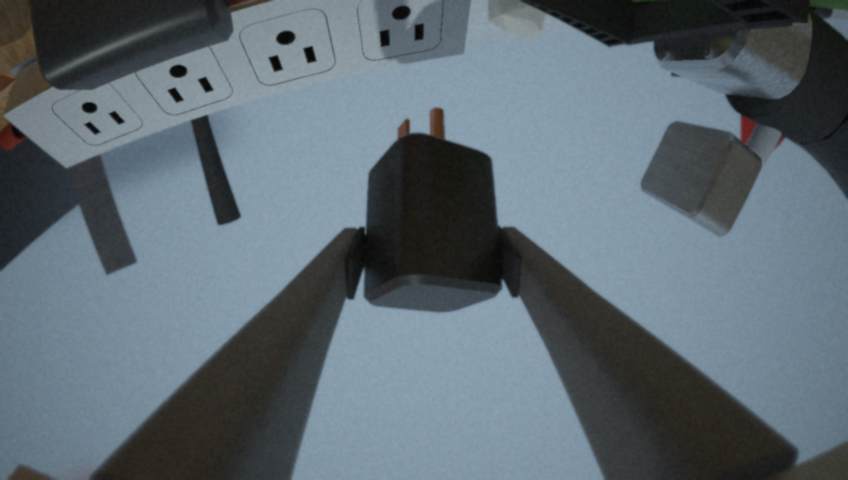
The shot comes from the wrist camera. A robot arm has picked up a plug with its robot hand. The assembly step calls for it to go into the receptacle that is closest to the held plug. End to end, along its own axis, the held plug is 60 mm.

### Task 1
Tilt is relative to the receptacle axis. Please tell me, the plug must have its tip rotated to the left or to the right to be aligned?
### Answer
To the left.
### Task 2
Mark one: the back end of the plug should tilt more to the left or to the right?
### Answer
right
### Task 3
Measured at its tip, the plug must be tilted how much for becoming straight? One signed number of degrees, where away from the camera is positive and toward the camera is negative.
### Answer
-4.5°
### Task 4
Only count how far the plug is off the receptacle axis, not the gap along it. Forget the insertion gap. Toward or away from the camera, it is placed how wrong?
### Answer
Too far away from the camera
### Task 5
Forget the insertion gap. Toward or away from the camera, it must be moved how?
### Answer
Toward the camera
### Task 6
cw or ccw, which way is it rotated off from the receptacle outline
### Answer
cw
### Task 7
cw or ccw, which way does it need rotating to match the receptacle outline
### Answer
ccw
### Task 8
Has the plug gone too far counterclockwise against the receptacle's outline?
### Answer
No
